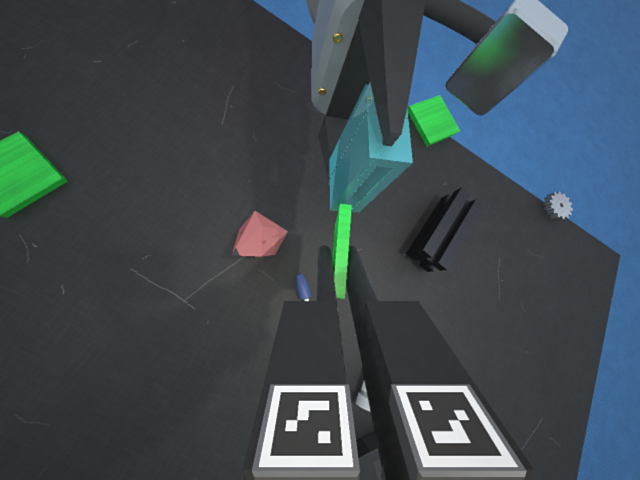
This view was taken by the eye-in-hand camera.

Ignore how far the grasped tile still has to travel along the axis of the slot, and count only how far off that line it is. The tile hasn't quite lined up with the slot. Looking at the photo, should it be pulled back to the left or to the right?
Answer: It should be pulled back to the right.
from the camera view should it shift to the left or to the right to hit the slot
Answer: to the right
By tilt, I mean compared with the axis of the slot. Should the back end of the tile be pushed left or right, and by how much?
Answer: Right, 6°
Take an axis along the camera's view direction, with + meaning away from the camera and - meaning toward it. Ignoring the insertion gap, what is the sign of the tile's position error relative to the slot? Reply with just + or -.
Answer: +
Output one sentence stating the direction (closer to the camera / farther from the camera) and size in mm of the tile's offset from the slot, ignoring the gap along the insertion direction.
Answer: The tile is 31.0 mm farther from the camera.
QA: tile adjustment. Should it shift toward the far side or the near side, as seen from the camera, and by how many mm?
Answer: Near side, 31.0 mm
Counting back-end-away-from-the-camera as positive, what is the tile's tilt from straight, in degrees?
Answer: 3 degrees
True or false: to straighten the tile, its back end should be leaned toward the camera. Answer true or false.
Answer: true
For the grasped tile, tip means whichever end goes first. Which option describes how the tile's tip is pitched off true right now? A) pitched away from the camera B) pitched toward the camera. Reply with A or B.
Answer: B
